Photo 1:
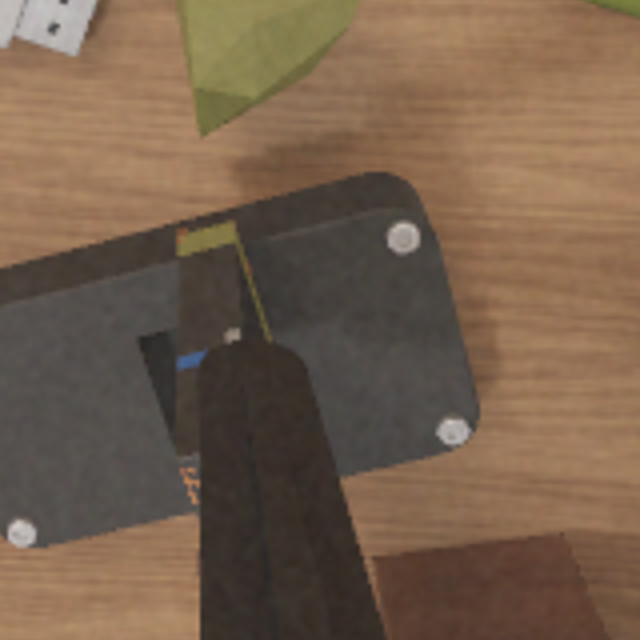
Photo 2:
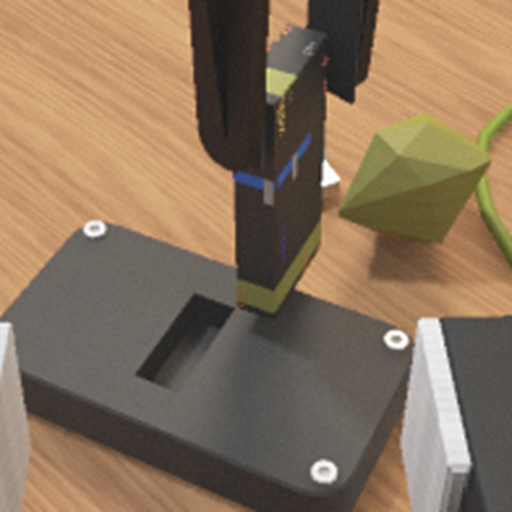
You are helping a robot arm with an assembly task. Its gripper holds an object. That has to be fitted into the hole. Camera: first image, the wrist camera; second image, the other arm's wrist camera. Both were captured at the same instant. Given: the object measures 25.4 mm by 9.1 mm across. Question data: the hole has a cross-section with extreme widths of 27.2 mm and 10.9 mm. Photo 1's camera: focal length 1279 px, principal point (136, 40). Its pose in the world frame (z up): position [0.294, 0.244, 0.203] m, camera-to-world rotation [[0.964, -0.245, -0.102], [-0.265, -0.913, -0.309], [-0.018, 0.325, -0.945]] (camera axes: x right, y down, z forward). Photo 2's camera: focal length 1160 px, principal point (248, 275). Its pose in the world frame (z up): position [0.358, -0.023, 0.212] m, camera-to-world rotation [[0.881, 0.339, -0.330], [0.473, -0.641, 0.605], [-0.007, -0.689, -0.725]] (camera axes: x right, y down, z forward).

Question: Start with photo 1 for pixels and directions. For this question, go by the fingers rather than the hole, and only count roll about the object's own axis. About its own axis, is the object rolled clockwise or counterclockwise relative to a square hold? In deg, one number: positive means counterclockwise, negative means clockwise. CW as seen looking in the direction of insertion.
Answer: 16
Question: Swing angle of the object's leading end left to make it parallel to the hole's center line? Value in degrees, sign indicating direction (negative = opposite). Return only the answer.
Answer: 1
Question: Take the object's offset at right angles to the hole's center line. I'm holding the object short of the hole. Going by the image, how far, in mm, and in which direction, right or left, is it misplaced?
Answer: 8 mm, right
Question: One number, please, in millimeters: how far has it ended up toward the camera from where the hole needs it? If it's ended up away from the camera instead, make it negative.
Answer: +24 mm
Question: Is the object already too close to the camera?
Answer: Yes
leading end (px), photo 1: (227, 288)
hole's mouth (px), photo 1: (189, 396)
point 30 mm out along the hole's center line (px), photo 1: (193, 514)
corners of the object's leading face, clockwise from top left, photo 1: (177, 228), (232, 213), (276, 347), (222, 361)
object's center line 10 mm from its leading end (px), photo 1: (230, 321)
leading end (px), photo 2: (279, 277)
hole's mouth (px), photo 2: (186, 340)
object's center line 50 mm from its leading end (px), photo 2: (281, 99)
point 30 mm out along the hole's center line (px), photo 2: (179, 245)
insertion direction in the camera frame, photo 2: [0.01, 0.69, 0.73]
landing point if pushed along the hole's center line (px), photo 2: (279, 295)
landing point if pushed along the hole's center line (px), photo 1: (226, 271)
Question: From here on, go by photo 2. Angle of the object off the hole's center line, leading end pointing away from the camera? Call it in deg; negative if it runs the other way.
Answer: -1
